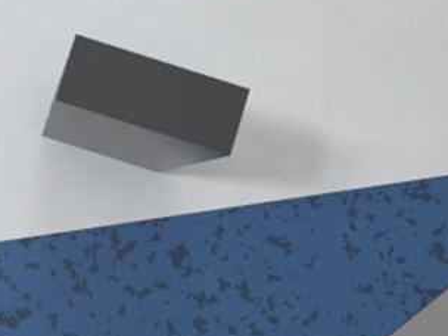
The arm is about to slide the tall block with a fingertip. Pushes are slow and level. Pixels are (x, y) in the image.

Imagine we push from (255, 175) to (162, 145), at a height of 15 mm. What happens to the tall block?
It slides along with almost no turn.
